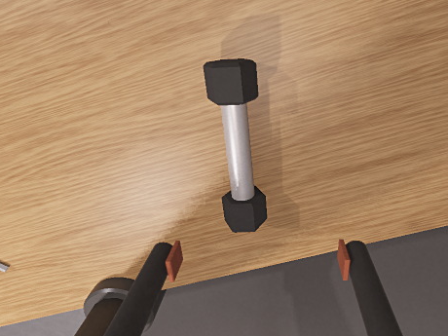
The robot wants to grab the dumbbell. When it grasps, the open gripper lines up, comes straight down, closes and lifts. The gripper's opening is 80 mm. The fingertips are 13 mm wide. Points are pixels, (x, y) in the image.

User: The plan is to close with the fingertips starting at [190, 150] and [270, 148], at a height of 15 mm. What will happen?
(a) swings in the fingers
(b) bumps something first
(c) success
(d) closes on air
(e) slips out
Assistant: c
